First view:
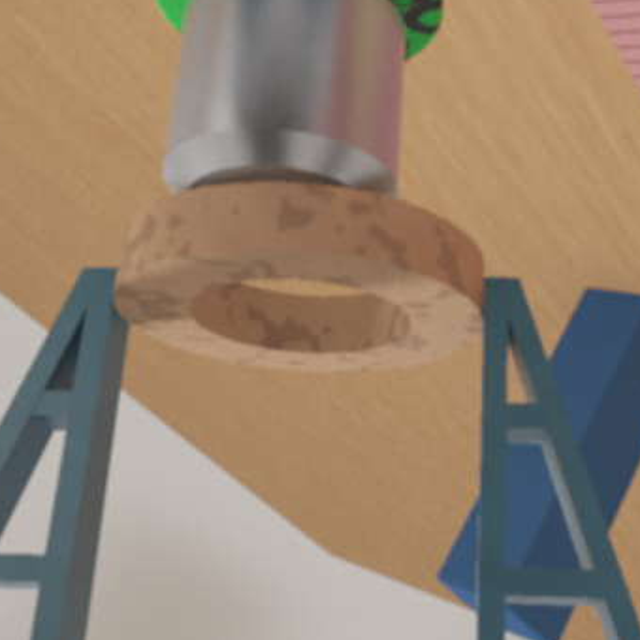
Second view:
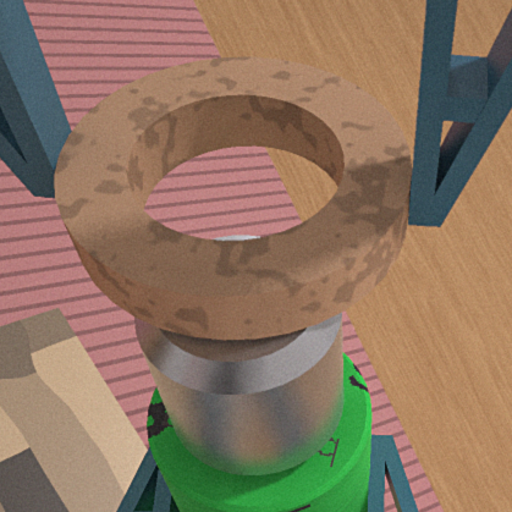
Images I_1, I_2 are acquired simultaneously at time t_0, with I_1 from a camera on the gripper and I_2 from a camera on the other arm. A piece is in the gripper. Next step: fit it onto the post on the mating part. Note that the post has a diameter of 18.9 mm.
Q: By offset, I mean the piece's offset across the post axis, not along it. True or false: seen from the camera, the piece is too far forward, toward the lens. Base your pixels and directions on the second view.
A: False
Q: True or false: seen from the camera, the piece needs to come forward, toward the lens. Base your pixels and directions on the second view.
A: True
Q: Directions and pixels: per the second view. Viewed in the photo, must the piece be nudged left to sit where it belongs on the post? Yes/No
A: Yes
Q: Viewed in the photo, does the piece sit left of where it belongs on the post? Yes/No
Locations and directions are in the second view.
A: No
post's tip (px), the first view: [279, 207]
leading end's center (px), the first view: [306, 258]
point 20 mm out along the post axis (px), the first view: [255, 454]
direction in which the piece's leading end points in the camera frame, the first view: [0.03, -0.92, 0.38]
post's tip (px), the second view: [236, 294]
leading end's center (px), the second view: [244, 212]
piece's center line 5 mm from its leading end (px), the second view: [237, 169]
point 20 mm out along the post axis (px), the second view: [193, 88]
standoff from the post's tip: 0 mm
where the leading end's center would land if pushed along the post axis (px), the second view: [245, 213]
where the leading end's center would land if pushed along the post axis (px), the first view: [306, 256]
